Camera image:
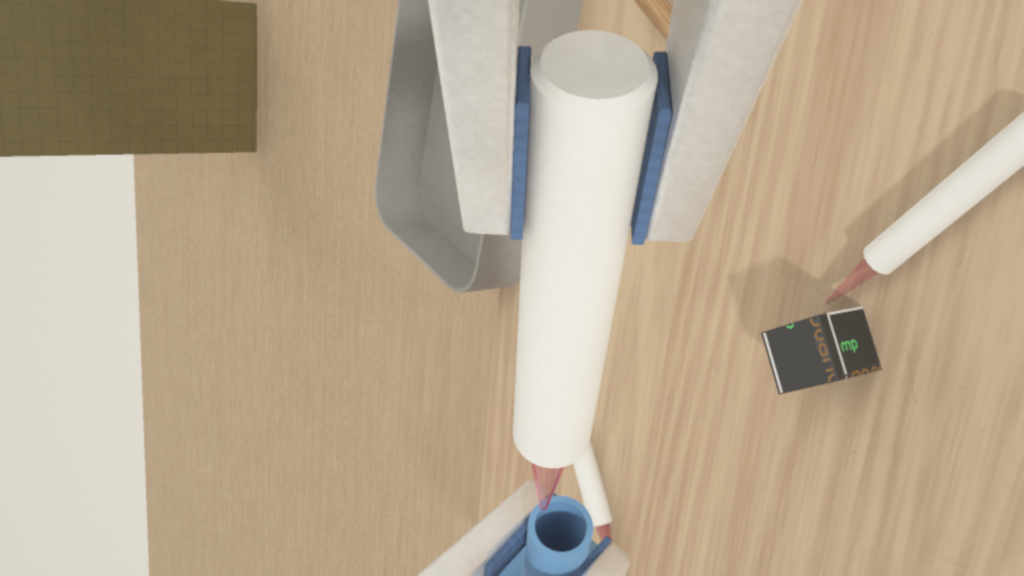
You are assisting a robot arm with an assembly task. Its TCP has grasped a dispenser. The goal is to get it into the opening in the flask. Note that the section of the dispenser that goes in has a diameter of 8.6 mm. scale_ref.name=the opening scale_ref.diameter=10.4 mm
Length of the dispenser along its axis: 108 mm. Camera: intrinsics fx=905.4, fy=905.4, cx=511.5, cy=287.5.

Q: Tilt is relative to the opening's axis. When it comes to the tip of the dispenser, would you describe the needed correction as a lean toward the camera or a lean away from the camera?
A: Away

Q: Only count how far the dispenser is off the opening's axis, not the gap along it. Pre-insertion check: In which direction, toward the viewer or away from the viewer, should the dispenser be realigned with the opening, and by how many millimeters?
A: Toward the viewer, 2 mm

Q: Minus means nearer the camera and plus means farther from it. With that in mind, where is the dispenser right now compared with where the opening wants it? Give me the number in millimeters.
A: +2 mm

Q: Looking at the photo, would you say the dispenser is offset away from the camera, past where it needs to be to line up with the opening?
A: Yes

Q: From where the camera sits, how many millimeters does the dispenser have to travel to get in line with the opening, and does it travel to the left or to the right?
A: 4 mm, to the right

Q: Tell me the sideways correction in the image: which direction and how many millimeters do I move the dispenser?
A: Right, 4 mm

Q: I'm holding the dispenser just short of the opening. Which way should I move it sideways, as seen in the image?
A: Right.
